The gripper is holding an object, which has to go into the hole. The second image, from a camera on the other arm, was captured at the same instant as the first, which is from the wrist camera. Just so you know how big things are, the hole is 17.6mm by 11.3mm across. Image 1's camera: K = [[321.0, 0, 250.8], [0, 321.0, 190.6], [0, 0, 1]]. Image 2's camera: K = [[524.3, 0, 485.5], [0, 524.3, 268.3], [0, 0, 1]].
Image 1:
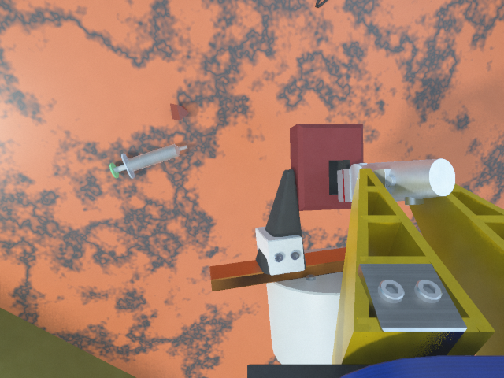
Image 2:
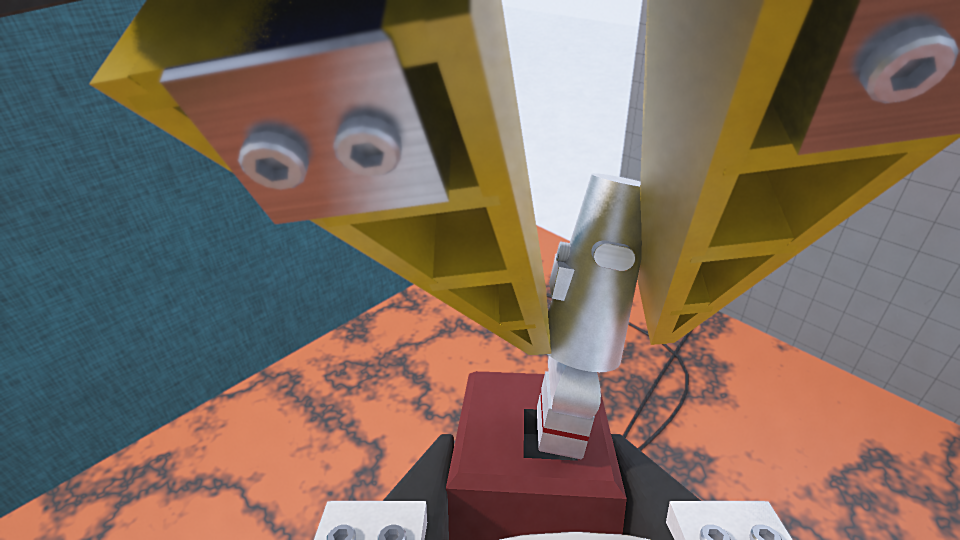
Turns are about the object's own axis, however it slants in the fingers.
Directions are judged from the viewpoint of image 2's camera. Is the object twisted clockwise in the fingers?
No

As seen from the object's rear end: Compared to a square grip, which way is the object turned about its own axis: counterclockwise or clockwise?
Counterclockwise
